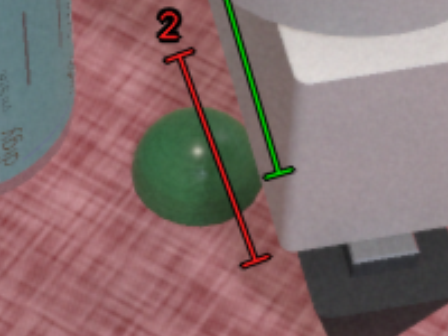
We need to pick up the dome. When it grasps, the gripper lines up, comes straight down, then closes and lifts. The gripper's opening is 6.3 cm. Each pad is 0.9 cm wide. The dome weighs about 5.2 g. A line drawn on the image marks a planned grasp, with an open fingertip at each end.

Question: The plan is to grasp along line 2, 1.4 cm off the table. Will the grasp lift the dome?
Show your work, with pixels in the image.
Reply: Open fingertips: [179, 55] and [255, 261]
Way in: clear.
The fingers overlap it by 0.3 cm from their tips.
They meet a corner or a slope.
That's too steep for friction to hold.
Answer: No
